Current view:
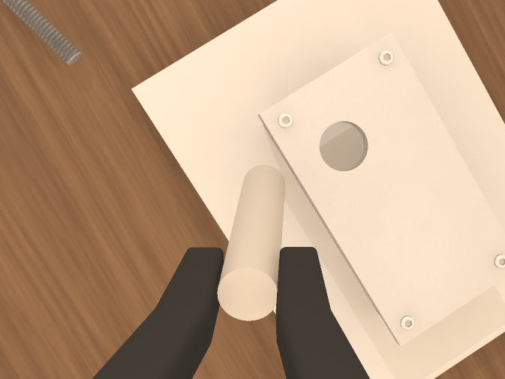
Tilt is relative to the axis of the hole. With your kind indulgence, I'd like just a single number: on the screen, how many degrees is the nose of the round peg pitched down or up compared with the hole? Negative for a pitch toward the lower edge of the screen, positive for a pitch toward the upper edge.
+18°

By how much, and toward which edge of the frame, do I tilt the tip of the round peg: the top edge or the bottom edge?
18° toward the bottom edge

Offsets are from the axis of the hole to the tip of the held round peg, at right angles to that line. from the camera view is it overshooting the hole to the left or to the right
to the left

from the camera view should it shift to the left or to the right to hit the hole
to the right

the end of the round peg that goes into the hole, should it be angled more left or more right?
left

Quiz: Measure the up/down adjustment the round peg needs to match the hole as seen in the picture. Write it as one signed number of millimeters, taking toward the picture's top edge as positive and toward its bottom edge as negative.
+11.0 mm
